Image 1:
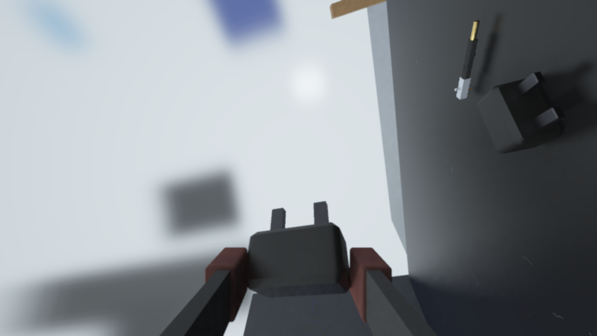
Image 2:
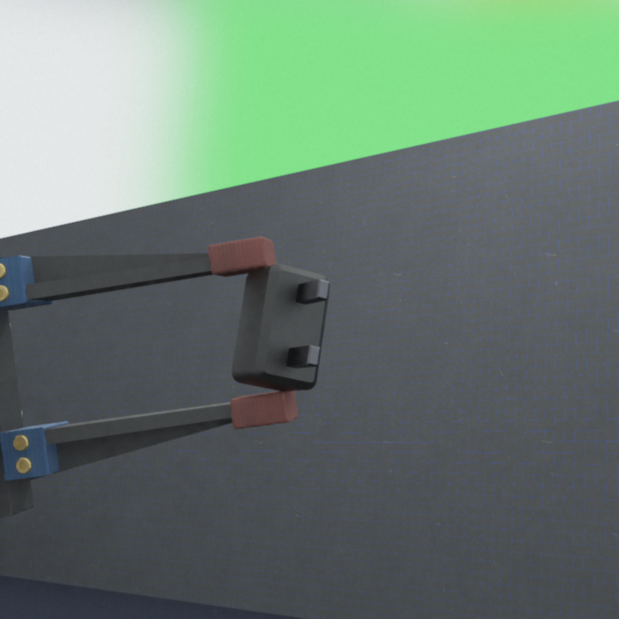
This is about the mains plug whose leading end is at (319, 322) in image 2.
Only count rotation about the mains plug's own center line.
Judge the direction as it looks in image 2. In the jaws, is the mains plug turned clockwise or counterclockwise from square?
clockwise
